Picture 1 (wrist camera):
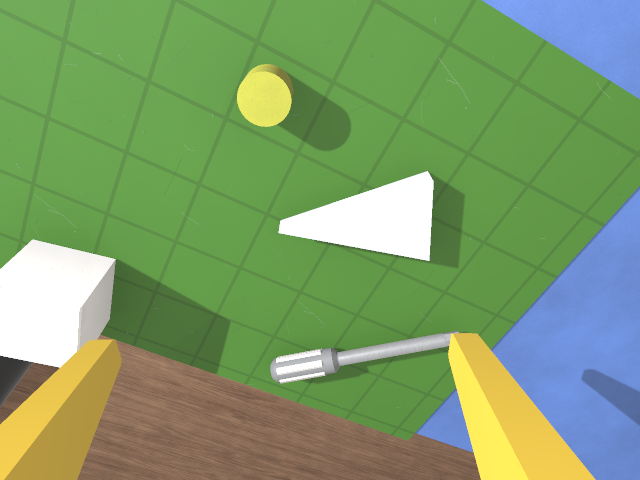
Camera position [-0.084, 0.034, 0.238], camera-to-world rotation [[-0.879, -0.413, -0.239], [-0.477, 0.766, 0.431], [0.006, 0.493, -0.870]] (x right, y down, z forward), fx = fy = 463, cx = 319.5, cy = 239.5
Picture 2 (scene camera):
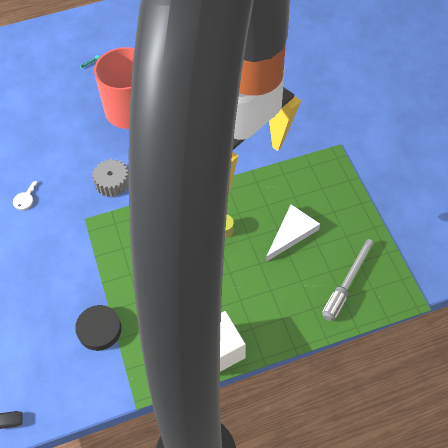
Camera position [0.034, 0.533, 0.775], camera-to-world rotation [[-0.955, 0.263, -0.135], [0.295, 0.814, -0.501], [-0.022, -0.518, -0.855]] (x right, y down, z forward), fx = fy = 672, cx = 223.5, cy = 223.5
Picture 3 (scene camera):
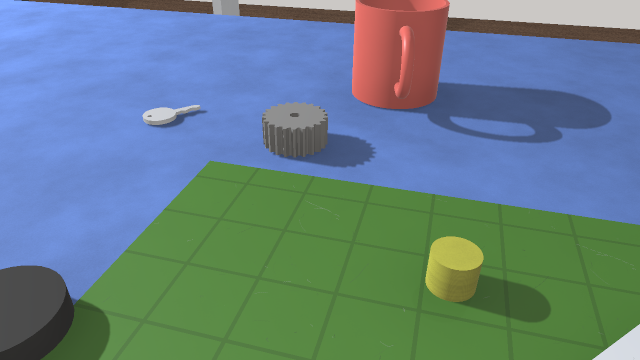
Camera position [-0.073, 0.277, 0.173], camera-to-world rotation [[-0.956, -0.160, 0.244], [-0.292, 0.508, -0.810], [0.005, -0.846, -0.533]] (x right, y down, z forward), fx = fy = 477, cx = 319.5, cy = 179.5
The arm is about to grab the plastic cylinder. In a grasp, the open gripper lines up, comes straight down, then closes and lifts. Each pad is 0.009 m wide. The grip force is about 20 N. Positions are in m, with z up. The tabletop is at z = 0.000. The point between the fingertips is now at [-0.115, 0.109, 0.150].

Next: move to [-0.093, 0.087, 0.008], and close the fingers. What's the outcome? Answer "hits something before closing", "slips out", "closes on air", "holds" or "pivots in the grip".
holds
